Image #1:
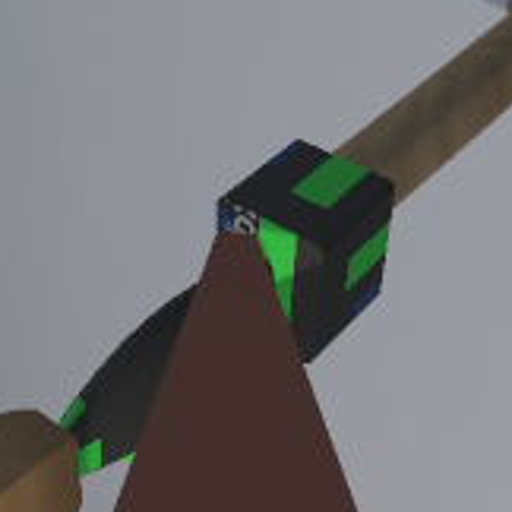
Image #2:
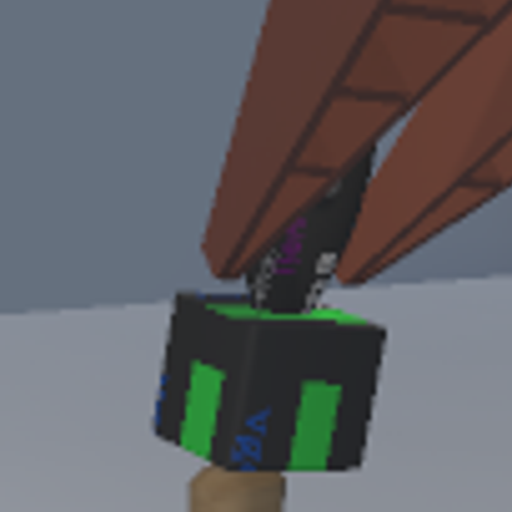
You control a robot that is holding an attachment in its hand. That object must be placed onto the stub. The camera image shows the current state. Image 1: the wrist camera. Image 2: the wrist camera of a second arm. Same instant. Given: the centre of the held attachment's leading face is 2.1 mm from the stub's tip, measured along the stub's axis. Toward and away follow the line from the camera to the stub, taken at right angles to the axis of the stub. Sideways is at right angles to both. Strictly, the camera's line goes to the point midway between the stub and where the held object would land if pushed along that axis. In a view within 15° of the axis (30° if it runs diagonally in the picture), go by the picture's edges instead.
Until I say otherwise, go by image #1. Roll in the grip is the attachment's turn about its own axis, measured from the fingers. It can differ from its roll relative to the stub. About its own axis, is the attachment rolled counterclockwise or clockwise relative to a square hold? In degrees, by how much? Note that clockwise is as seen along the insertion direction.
0.0°
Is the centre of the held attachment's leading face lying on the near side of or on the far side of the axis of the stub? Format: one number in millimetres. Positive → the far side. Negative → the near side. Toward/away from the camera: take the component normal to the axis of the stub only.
-2
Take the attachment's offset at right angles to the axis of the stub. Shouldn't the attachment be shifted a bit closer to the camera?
No
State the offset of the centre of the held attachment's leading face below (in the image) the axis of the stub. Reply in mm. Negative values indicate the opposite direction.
+2
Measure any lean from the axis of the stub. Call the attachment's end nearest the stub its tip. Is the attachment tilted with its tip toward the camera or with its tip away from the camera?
It's tilted 8.0° with its tip away from the camera.
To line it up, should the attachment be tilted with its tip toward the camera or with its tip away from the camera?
Tilt it 8.0° with its tip toward the camera.
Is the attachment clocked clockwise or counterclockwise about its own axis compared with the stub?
Clockwise
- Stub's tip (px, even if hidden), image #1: (333, 204)
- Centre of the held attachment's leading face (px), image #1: (338, 218)
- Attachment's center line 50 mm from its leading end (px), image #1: (78, 442)
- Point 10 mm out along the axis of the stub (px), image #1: (284, 243)
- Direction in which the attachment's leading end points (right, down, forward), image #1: [0.61, -0.33, 0.72]
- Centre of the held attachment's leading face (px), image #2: (256, 451)
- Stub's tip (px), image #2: (237, 465)
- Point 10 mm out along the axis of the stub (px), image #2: (240, 380)
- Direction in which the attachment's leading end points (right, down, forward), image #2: [-0.17, 0.96, 0.21]
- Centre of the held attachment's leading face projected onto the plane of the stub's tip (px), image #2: (255, 469)
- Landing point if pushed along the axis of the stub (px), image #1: (348, 210)
